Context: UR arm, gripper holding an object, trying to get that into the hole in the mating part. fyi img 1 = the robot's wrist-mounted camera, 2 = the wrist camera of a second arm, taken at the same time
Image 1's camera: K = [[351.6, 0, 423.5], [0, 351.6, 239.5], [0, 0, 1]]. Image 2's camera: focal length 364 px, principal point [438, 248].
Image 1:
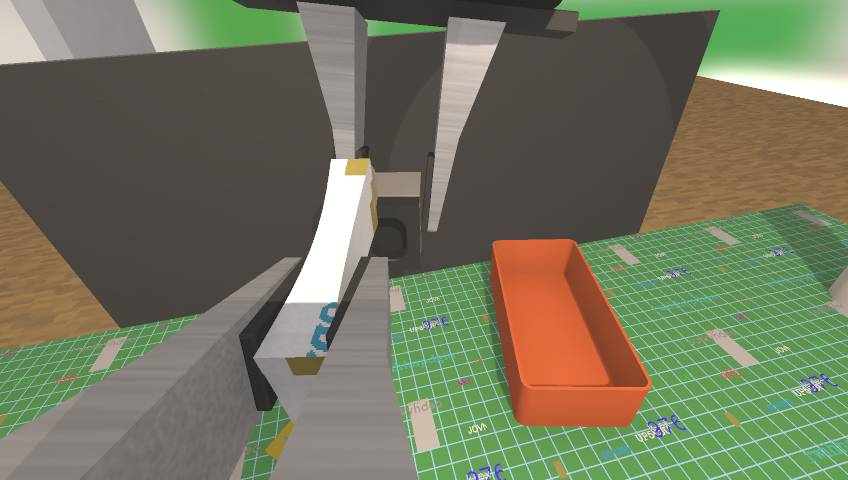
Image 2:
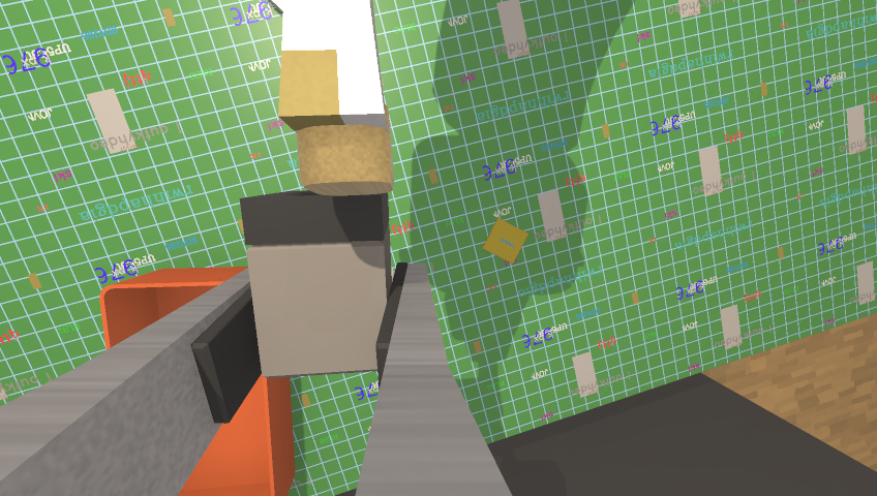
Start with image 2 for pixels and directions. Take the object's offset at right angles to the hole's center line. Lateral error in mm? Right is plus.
3.6 mm
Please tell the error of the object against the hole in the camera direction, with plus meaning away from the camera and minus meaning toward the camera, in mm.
-22.1 mm
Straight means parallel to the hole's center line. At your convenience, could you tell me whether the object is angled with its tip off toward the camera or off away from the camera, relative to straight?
Toward
